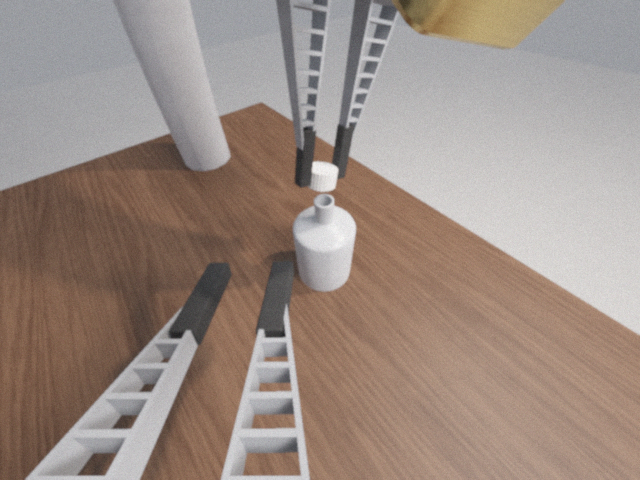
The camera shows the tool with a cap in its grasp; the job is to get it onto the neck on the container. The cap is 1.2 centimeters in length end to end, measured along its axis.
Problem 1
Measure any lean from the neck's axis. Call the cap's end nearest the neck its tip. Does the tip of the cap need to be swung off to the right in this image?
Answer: Yes.
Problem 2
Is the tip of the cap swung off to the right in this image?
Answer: No.
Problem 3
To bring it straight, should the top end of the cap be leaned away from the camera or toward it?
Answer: Lean it 12 degrees toward the camera.
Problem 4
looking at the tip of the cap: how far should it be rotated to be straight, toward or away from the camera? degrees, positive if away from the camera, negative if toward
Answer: +12°
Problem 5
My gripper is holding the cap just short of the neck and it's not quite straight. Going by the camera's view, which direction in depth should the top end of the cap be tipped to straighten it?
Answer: Toward the camera
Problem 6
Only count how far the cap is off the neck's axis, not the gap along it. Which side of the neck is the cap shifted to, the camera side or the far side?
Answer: The camera side, 2.9 mm.
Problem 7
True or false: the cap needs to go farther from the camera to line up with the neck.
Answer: True
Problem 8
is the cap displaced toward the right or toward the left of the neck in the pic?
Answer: toward the left
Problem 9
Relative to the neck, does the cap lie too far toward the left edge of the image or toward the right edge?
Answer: It lies too far toward the left edge.
